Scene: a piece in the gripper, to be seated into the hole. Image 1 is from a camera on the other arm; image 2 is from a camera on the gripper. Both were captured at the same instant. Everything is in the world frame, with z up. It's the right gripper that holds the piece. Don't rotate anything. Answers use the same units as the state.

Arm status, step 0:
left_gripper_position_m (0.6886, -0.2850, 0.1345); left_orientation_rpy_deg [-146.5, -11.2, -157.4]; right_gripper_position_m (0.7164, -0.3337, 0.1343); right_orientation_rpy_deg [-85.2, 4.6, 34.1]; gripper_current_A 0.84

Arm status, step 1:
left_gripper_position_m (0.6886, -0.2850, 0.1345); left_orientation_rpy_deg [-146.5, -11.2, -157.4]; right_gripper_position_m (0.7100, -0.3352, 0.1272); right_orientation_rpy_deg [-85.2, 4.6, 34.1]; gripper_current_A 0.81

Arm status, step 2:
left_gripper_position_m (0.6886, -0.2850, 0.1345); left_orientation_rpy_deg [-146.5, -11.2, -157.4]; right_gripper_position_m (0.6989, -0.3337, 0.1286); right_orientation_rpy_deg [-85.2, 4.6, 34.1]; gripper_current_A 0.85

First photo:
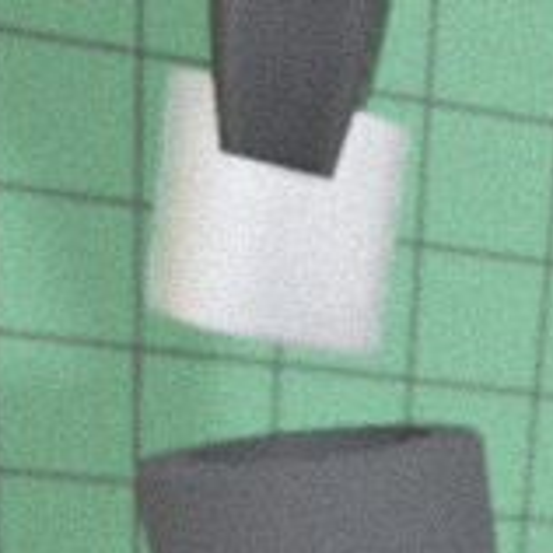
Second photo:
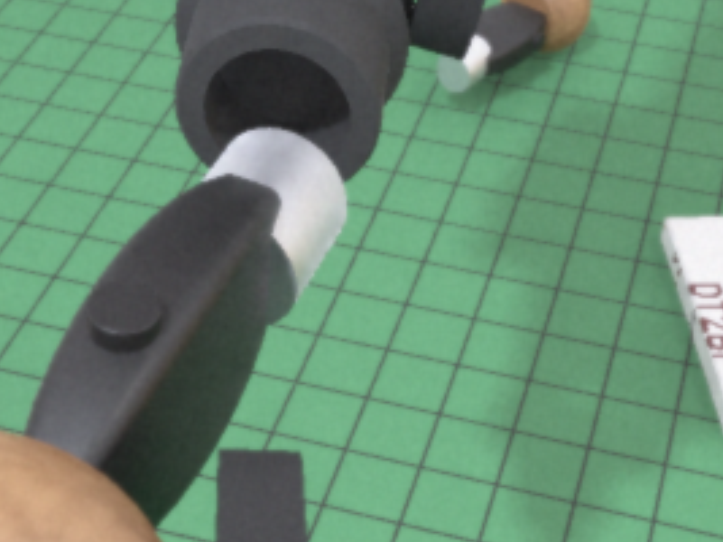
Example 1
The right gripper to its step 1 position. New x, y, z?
(0.7100, -0.3352, 0.1272)

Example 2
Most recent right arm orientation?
[-85.2, 4.6, 34.1]
